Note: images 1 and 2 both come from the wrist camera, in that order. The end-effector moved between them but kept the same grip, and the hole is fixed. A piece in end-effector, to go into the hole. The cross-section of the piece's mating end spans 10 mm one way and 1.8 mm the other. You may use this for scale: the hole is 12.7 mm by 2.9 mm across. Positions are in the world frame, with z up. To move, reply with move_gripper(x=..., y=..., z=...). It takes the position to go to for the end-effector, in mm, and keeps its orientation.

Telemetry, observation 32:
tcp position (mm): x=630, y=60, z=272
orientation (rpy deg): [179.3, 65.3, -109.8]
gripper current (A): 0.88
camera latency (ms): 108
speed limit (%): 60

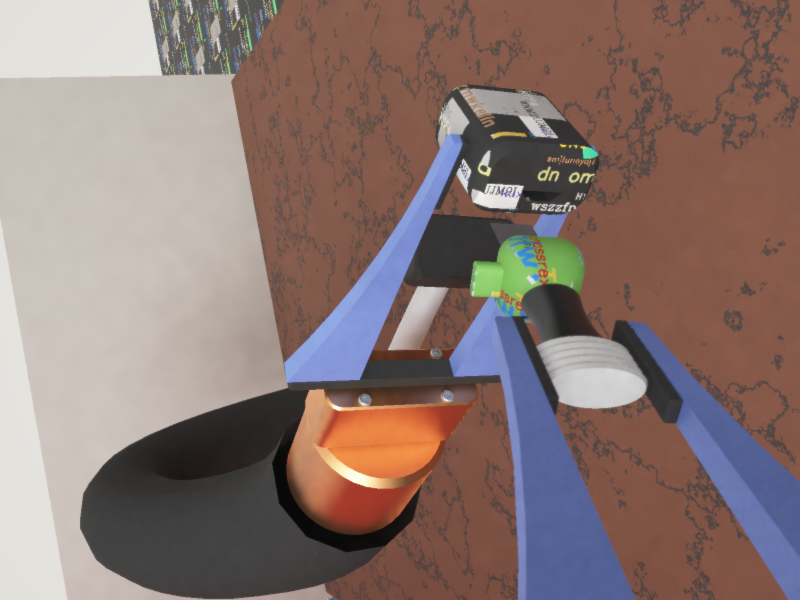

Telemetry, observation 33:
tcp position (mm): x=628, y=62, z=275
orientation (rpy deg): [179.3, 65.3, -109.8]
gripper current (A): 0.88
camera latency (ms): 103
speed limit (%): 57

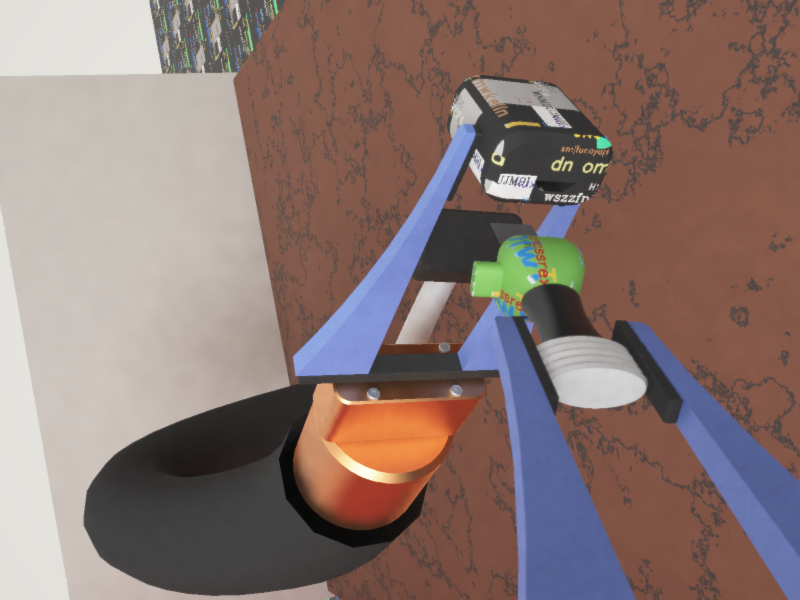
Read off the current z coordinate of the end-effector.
275 mm
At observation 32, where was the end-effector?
x=630, y=60, z=272
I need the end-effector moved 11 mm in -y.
move_gripper(x=628, y=51, z=275)
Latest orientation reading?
[179.3, 65.3, -109.8]
